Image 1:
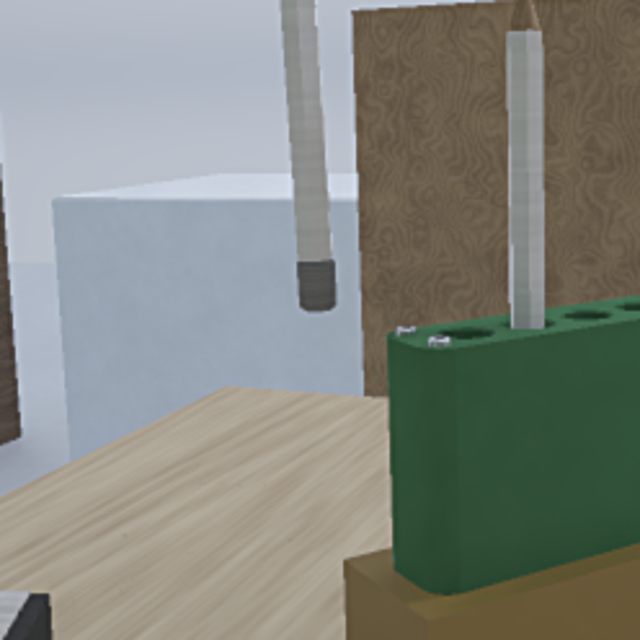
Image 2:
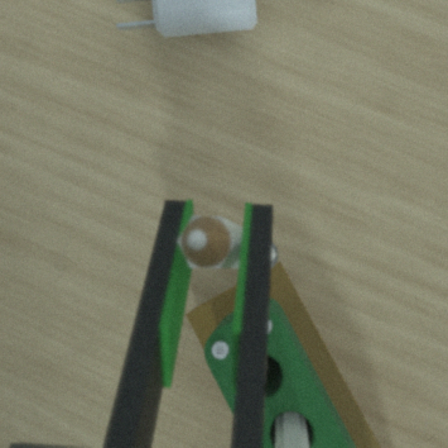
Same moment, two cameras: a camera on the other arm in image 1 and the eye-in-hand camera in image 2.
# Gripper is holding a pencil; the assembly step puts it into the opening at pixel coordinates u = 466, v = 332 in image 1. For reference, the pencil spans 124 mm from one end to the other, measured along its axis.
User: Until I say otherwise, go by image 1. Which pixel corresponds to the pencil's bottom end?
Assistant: x=318, y=308
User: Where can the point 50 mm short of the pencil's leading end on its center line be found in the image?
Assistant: x=304, y=100
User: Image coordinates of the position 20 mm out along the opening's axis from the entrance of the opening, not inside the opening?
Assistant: x=464, y=250
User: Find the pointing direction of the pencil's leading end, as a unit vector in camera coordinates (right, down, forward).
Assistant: [0.06, 0.98, 0.20]
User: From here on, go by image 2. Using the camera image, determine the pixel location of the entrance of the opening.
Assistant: x=260, y=376
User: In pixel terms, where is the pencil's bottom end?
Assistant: x=263, y=254
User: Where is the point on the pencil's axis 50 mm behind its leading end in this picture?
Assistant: x=246, y=250
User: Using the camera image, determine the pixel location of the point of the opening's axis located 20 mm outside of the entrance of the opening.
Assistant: x=259, y=387
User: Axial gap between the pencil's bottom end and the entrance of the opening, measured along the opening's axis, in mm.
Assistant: 7.0 mm
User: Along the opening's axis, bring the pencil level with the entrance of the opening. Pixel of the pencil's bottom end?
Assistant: x=263, y=254
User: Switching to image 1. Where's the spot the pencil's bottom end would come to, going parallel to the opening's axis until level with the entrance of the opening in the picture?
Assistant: x=319, y=336
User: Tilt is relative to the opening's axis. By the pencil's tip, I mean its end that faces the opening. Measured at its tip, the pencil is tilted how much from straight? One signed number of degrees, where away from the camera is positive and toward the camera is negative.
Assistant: +3.5°
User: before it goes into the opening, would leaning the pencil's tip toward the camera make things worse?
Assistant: no
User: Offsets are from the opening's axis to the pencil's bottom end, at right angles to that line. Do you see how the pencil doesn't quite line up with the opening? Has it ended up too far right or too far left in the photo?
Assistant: It's ended up too far left.
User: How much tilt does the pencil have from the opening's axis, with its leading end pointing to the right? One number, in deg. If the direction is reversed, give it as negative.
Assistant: 1.3
